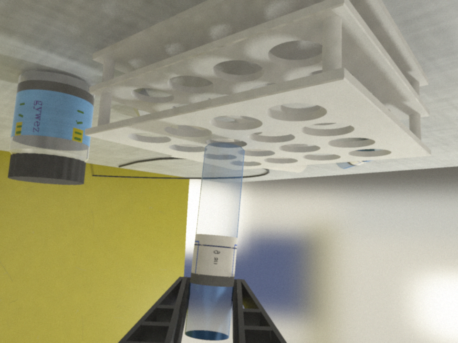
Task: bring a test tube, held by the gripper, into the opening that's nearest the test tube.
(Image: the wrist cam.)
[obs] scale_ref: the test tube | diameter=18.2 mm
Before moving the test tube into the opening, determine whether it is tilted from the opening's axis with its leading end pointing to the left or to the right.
right

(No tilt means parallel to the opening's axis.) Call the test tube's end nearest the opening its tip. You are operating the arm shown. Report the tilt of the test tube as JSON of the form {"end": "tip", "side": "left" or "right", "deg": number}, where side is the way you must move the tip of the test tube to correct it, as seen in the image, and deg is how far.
{"end": "tip", "side": "left", "deg": 3}

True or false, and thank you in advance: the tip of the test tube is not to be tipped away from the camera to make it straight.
True

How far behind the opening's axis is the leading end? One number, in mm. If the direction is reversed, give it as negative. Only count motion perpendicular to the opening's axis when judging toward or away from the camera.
-0.2
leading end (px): (225,147)
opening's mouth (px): (226,143)
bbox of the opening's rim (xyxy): [205, 138, 247, 147]
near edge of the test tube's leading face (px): (225,142)
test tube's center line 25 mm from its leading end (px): (219,202)
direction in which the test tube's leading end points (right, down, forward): [0.09, -0.97, 0.22]
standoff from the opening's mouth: 2.2 mm
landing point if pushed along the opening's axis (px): (225,143)
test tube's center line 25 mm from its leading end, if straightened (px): (222,202)
